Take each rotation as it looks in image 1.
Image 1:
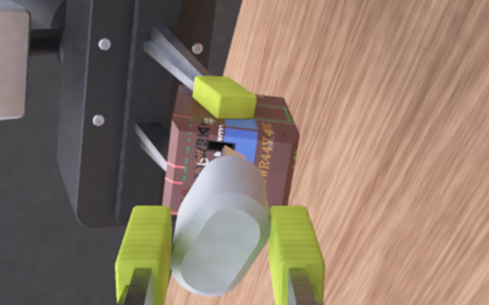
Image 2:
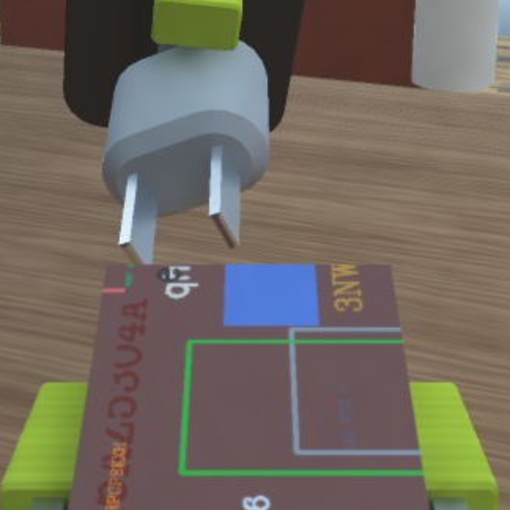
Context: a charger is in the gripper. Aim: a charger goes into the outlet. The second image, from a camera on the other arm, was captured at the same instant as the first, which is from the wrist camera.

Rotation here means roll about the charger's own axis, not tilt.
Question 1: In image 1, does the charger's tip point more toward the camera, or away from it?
Away

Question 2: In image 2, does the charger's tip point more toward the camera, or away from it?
Toward

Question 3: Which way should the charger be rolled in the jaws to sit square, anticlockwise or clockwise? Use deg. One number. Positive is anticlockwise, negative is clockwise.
30

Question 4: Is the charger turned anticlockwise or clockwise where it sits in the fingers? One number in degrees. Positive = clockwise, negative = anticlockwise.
30
